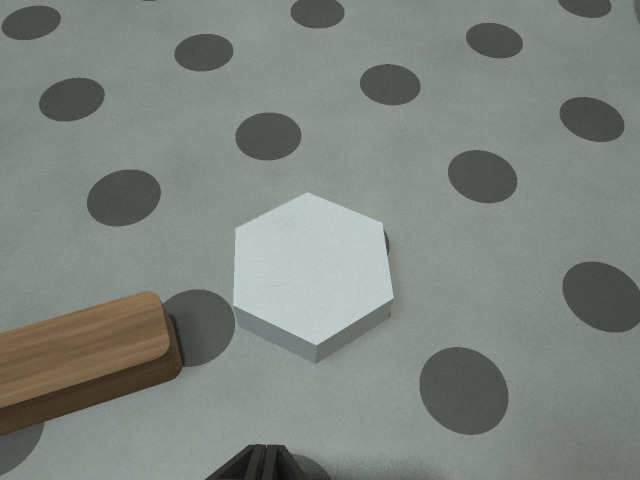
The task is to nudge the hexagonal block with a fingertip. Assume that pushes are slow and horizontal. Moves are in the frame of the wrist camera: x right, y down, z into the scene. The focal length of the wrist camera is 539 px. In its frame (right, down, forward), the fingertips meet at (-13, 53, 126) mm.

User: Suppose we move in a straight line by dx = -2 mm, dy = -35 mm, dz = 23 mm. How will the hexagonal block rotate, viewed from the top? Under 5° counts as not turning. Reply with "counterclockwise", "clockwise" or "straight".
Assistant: clockwise
